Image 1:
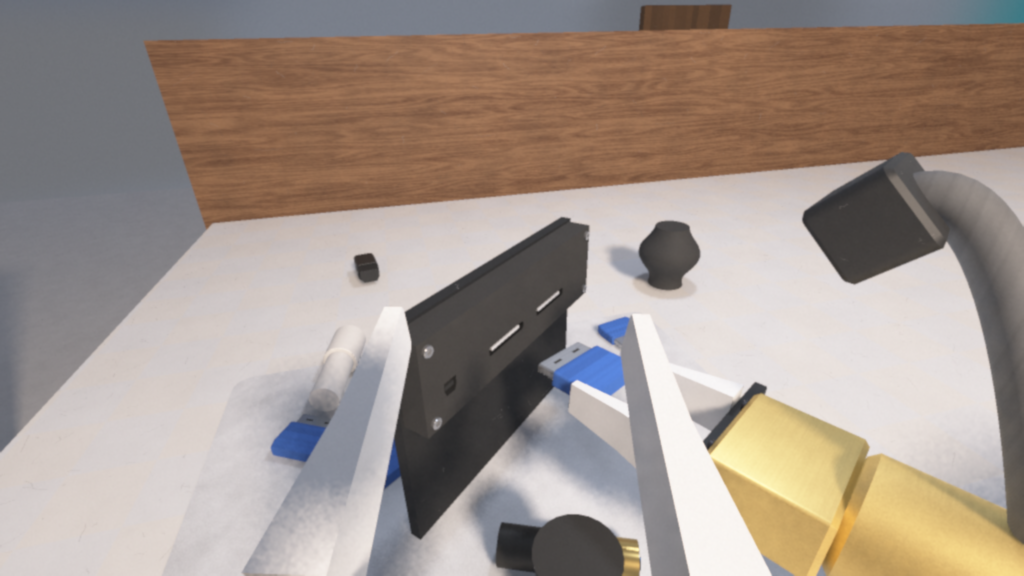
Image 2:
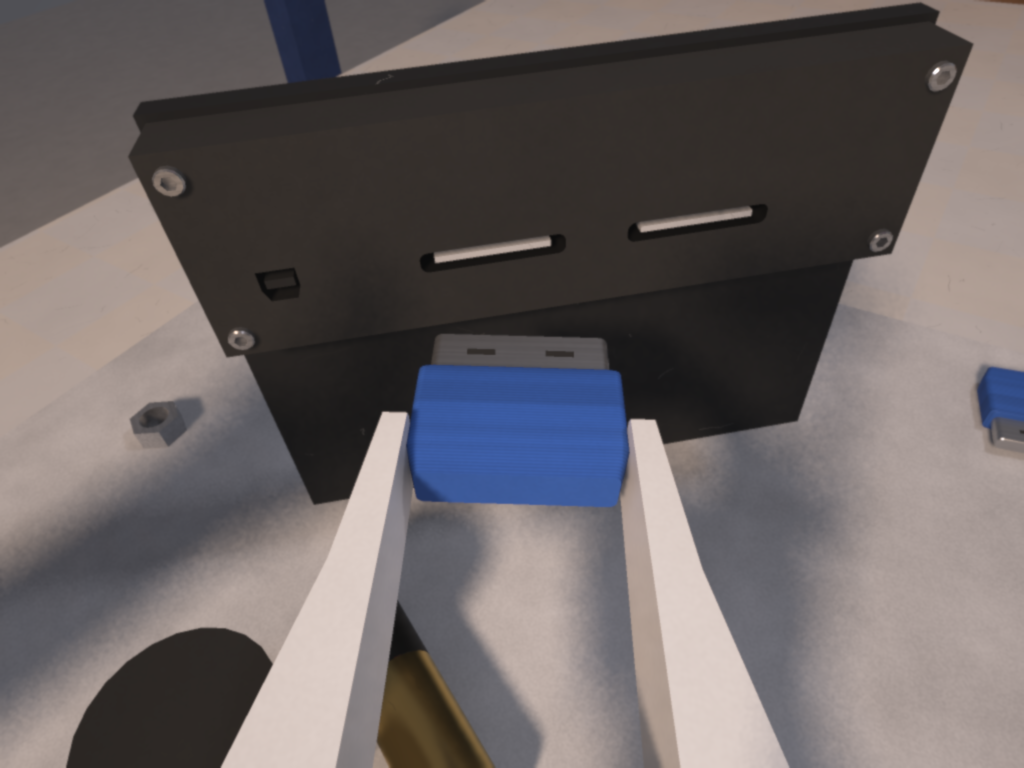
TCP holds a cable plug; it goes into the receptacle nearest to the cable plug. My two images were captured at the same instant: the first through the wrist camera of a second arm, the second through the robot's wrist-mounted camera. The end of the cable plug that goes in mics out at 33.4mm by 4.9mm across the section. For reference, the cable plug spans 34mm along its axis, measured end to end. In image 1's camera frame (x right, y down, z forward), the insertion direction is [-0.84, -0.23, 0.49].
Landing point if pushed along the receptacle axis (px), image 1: (507, 338)
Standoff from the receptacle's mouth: 31 mm
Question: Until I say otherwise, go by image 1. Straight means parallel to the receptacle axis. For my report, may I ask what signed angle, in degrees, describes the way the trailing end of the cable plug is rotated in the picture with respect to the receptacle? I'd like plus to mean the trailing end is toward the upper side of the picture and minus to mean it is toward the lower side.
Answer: -8°
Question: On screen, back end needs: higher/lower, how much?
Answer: Higher, 8°
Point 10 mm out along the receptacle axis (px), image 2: (500, 278)
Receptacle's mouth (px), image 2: (493, 253)
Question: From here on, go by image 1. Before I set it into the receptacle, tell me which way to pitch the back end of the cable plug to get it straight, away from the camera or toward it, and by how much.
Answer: Away from the camera by 8°
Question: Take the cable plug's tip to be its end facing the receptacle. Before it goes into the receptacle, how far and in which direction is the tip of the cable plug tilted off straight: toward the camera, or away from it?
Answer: 8° away from the camera
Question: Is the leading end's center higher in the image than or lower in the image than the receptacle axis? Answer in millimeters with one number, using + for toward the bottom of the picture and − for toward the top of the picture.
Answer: 0
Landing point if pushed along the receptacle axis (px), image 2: (496, 255)
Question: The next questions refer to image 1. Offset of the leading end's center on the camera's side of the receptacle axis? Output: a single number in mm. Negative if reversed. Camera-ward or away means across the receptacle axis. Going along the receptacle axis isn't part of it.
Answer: -1
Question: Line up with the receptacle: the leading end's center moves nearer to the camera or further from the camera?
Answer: Nearer
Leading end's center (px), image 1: (558, 355)
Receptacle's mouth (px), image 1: (507, 337)
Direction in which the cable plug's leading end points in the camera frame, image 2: [0.03, -0.72, 0.69]
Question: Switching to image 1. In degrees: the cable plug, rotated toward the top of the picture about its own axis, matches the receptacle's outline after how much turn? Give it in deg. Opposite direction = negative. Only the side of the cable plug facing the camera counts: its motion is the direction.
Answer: -4
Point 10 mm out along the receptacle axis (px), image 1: (522, 343)
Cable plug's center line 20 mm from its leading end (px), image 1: (590, 372)
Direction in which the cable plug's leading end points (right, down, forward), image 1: [-0.72, -0.32, 0.62]
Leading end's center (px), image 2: (520, 344)
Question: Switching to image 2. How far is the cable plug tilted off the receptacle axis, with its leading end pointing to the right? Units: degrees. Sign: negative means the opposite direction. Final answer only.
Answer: 11
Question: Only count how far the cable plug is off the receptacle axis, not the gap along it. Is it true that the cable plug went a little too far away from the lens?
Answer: Yes
